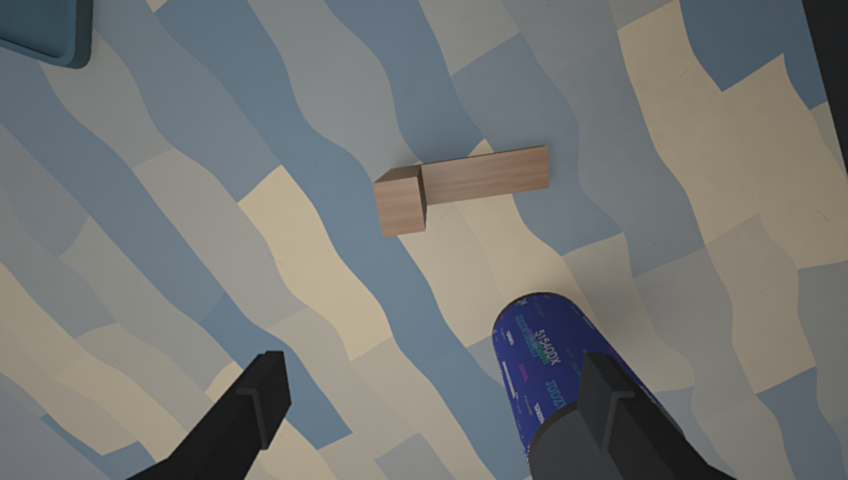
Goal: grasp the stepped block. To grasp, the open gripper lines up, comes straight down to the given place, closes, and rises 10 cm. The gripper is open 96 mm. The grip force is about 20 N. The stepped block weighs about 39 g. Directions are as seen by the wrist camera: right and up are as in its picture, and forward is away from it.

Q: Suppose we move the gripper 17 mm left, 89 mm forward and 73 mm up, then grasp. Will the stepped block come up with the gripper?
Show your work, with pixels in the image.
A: Open fingertips: (320, 195) and (480, 194)
Their height above the table: 36 mm
Way in: clear.
The fingers overlap it by 38 mm from their tips.
Width at the pads: 23 mm
Once gripped, the pads press on it head-on.
Weight: about 39 g
Center of mass: (434, 187), 18 mm horizontally from the middle of where it's gripped
The pads can hold that.
Answer: Yes.

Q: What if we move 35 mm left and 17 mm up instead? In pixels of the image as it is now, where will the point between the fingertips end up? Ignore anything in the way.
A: (325, 327)

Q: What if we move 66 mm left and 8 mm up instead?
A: (231, 353)

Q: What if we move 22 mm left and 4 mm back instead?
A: (363, 383)

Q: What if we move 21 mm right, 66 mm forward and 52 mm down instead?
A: (470, 425)

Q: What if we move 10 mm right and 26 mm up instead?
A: (461, 299)

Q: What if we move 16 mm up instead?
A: (432, 330)

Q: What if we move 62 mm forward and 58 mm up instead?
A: (429, 215)
